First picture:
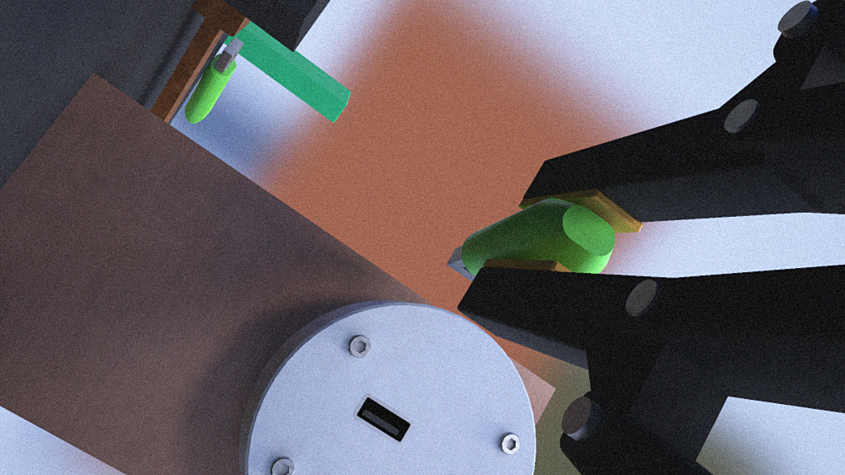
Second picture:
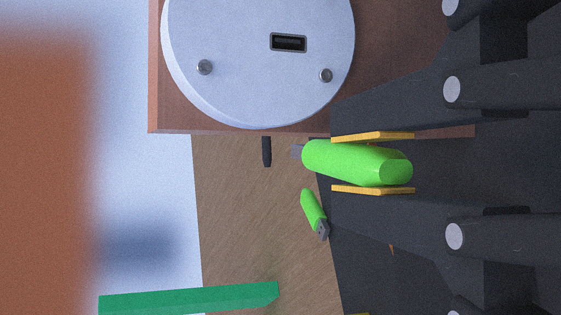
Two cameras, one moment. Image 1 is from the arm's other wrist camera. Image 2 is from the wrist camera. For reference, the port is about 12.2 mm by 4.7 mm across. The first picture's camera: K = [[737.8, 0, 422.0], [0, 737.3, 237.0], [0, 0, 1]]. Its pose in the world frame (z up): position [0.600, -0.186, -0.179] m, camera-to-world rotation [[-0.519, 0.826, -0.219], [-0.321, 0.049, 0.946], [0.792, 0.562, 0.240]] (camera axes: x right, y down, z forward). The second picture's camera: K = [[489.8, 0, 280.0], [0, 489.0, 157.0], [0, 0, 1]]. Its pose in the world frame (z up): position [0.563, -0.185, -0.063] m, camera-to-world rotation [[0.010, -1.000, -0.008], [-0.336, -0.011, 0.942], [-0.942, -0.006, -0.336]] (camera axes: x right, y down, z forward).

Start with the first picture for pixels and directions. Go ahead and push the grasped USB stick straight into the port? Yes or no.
No. Tilt the grasped USB stick's rear end 7° down in the image, pivoting on its tip. Move the grasped USB stick 37.0 mm down in the image and 7.9 mm closer to the camera. Then slide it straight in.
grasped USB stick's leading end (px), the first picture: (472, 270)
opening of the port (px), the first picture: (383, 419)
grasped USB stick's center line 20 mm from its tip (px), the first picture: (511, 257)
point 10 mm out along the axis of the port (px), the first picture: (396, 428)
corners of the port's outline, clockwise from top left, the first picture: (367, 396), (411, 424), (400, 442), (356, 415)
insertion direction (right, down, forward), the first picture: [-0.32, 0.05, 0.95]
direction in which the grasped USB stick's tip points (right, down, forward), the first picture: [-0.32, 0.17, 0.93]
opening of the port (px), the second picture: (288, 42)
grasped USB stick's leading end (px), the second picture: (306, 150)
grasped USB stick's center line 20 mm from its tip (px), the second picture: (336, 157)
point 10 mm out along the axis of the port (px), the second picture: (299, 36)
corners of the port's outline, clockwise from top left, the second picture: (271, 34), (304, 37), (304, 51), (271, 48)
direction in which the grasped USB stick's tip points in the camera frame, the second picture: [-0.40, -0.12, 0.91]
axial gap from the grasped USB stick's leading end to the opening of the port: 9.2 mm
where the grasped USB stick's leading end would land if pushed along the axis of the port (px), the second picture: (296, 150)
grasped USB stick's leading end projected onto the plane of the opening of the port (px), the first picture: (457, 271)
